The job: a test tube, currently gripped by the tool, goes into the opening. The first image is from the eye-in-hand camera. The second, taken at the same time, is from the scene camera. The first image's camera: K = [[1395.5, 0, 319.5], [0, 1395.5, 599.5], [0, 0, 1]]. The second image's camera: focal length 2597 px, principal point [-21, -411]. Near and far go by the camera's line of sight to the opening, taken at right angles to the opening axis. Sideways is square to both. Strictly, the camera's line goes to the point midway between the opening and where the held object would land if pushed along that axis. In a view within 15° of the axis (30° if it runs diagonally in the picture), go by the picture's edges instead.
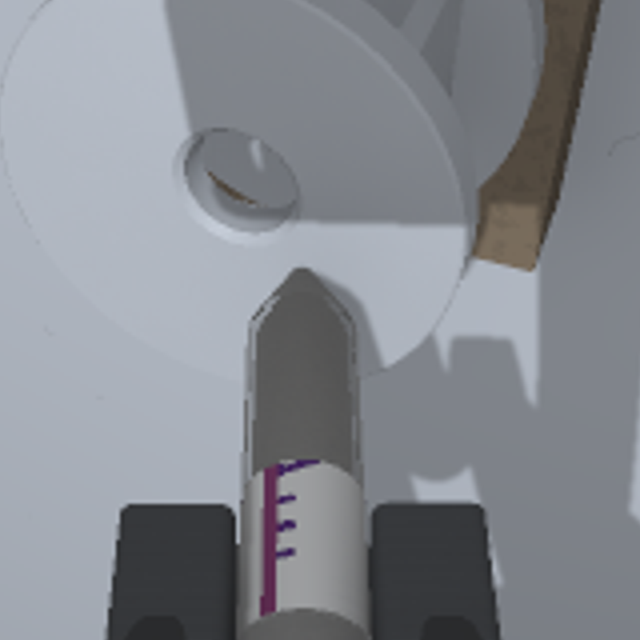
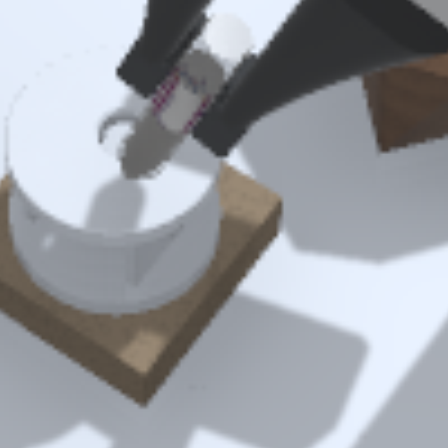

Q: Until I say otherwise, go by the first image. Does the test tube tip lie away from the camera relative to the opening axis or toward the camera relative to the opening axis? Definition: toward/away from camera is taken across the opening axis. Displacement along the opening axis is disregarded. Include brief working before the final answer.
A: The first image: tip at [302, 277], opening at [236, 189]
The second image: tip at [128, 174], opening at [124, 133]
Let g be the gap along the axis, d the offset away from the first image's camera, and s the offset to the right in the first image
s ≈ 10.6 mm
In the first image it looks 4.3 mm out along the axis: 0.67 g + 0.74 d - 0.04 s = 4.3
In the second image it looks -9.7 mm out along the axis: 0.55 g - 0.45 d - 0.7 s = -9.7
Solving: g = 0.6 mm, d = 5.8 mm
Answer: Away

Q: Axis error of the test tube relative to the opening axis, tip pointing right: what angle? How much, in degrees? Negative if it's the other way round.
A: -15

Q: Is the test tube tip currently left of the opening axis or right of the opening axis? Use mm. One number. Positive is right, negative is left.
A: 10.6

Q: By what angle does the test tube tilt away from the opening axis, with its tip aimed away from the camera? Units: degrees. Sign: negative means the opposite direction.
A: 12
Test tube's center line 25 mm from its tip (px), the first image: [302, 430]
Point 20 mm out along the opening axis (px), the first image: [166, 311]
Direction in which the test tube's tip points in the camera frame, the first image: [-0.01, -0.75, 0.66]
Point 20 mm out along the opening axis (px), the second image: [123, 85]
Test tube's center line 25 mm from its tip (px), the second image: [161, 128]
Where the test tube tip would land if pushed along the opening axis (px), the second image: [128, 175]
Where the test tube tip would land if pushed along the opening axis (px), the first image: [303, 274]
